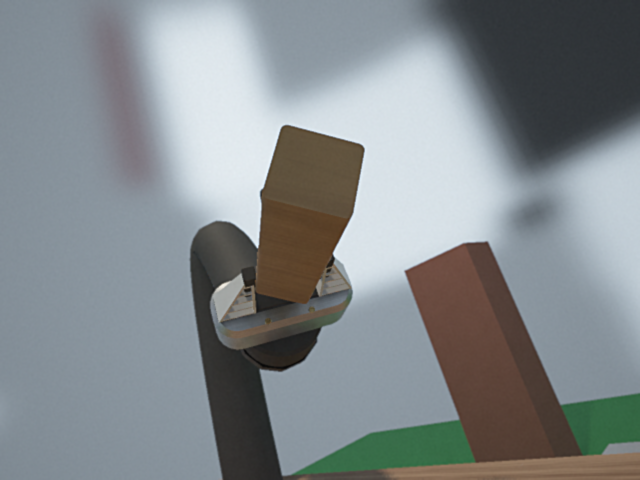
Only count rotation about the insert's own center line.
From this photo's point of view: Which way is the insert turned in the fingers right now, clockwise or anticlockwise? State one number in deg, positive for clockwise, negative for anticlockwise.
+28
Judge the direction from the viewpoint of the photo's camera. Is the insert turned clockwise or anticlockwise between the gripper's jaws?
Clockwise
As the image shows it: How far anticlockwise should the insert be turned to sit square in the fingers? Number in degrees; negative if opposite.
+28
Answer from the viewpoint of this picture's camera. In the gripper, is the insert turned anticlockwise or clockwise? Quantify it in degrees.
28° clockwise
